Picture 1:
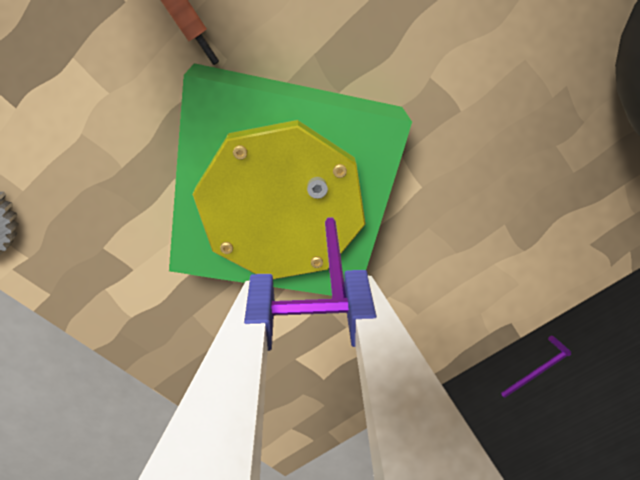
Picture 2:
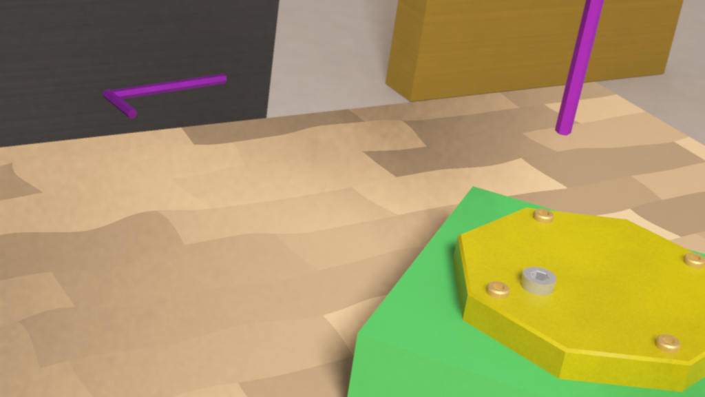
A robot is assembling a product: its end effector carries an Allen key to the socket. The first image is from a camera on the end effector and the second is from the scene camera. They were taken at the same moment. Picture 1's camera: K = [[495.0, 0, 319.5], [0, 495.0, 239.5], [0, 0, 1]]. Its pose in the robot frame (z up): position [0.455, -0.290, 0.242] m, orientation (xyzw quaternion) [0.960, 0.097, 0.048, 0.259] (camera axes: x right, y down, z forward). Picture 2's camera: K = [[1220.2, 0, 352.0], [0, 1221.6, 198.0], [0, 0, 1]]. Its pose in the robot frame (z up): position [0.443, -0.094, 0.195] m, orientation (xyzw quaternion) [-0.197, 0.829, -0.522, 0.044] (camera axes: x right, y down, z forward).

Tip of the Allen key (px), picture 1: [330, 221]
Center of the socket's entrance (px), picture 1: [317, 189]
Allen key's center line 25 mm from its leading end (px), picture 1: [334, 254]
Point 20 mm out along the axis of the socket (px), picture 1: [319, 209]
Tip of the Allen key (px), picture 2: [562, 132]
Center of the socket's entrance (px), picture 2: [539, 275]
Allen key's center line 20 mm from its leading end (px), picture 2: [581, 57]
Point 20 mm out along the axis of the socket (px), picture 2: [555, 209]
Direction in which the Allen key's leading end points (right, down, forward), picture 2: [-0.13, 0.86, 0.49]
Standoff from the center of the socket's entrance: 44.4 mm
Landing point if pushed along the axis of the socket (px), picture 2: [527, 286]
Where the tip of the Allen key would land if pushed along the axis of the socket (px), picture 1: [324, 174]
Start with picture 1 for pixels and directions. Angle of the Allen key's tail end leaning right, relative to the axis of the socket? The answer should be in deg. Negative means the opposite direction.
-0.2
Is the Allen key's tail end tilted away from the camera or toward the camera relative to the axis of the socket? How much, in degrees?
2.6° toward
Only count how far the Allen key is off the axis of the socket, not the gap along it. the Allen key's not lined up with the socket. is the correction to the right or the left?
to the left
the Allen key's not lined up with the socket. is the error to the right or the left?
to the right
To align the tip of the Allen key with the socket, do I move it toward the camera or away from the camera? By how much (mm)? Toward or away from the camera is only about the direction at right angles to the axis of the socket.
6.9 mm away
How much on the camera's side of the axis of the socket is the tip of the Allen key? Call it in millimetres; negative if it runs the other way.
6.9
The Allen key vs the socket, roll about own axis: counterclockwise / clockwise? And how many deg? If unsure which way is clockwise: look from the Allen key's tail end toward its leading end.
Can't tell exactly from this view: somewhere between 1.0° counterclockwise and 31.0° counterclockwise. A closer look or another angle would help.
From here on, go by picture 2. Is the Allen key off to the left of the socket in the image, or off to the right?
It's off to the left.
